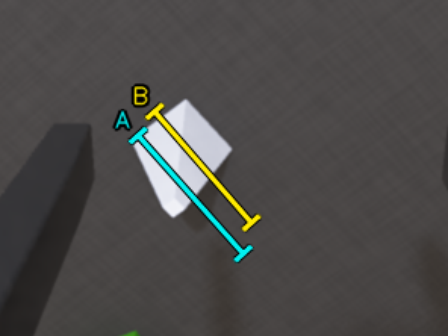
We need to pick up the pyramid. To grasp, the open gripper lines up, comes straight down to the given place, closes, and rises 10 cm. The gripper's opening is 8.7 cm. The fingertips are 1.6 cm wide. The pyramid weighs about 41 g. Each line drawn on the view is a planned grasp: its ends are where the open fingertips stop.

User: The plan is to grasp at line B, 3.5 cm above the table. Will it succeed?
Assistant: Yes.
